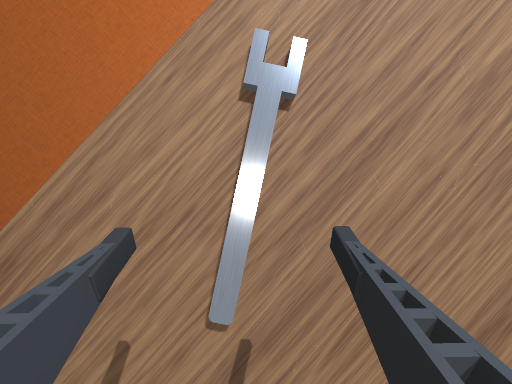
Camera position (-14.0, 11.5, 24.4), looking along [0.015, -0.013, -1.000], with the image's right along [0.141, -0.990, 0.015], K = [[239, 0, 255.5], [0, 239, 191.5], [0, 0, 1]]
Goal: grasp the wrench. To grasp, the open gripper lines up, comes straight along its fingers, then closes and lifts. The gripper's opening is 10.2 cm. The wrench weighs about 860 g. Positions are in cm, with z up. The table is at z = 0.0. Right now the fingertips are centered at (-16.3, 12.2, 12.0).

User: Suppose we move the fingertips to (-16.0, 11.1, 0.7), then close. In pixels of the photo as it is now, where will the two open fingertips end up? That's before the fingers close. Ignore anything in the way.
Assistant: (202, 216) and (305, 215)

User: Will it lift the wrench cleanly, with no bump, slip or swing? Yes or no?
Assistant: No
